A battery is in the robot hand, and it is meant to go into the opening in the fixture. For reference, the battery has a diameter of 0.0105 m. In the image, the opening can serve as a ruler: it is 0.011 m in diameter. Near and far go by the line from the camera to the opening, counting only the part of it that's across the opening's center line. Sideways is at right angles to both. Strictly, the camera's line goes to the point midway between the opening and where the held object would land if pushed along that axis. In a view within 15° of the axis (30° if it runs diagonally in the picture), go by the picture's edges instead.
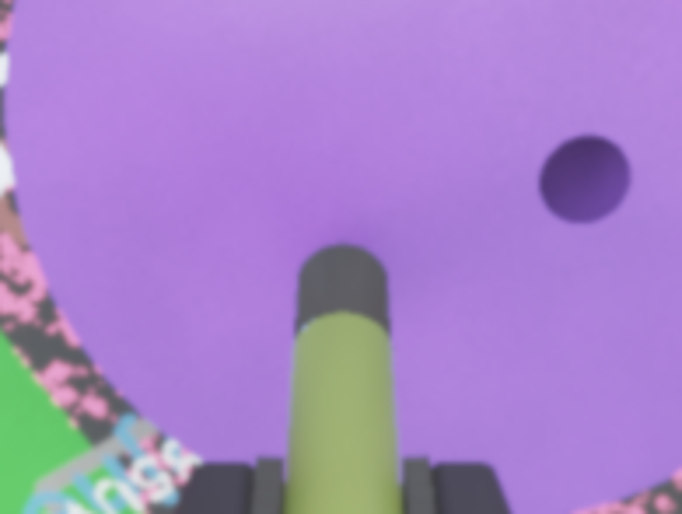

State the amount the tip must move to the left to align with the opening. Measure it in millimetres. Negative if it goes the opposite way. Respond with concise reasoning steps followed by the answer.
Tip at (342, 280), opening at (585, 180)
Gap along the axis ≈ 1.1 mm
Pushed straight in, it lands at (341, 276)
Its miss has a component of 259.9 px to the left
Scale that way ≈ 8.65 px/mm
Offset = 259.9 / 8.65 = 30.0 mm
So: -30.0

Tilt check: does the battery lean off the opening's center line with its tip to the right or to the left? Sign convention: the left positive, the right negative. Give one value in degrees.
-9

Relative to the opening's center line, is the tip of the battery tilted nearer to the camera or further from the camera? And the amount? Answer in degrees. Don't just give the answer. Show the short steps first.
Tip at (342, 280)
30 mm back along its center line: (342, 468)
If it were straight, that would be at (371, 415)
The difference has a component of 37.8 px further from the camera
At about 9.88 px/mm, that's 37.8 / 9.88 = 3.8 mm
Its rear end leans asin(3.8 / 30) = 7° that way, so its tip points nearer to the camera
So: Nearer, 7 degrees
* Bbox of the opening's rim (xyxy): [538, 134, 631, 224]
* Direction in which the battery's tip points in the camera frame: [0.00, -0.45, 0.89]
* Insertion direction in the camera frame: [-0.09, -0.27, 0.96]
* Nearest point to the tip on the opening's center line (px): (588, 183)
